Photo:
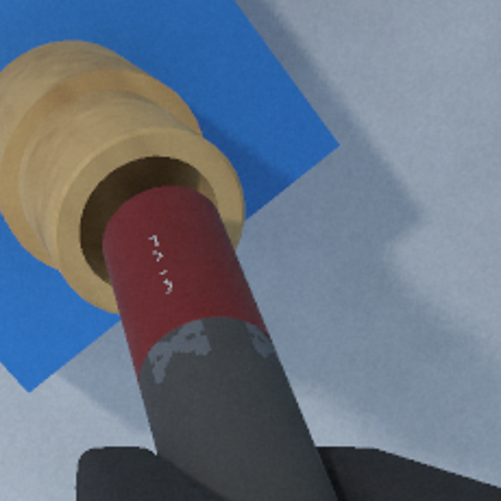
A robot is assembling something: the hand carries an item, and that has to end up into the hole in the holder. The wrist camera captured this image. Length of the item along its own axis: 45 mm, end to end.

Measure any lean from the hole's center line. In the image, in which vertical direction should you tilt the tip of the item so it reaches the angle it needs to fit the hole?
Down

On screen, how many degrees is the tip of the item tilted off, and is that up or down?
15°, up

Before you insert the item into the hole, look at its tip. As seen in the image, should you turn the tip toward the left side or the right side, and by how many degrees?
The left side, 3 degrees

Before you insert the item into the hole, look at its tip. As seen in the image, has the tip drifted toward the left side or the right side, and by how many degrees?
The right side, 3 degrees
